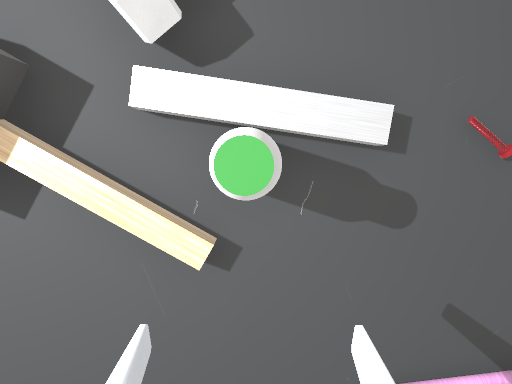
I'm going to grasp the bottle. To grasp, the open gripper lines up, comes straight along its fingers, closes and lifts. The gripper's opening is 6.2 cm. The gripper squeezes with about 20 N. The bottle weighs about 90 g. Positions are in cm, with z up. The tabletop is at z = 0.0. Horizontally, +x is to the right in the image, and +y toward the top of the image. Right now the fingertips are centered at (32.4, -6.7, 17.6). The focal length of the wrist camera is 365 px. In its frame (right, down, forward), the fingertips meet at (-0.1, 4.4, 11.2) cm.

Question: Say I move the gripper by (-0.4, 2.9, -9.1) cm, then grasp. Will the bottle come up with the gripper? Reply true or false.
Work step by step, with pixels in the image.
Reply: Open fingertips: (187, 203) and (301, 204)
Their height above the table: 8.6 cm
Way in: clear.
The fingers overlap it by 0.1 cm from their tips.
They only catch its edge, so the first finger pushes it aside.
Answer: false

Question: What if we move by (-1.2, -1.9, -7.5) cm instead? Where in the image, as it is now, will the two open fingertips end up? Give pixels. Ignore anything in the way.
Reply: (167, 299) and (288, 300)

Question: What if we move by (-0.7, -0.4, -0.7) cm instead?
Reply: (133, 335) and (324, 336)

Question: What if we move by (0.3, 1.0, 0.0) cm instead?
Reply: (158, 304) and (363, 305)

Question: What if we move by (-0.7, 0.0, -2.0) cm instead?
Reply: (145, 308) and (317, 308)
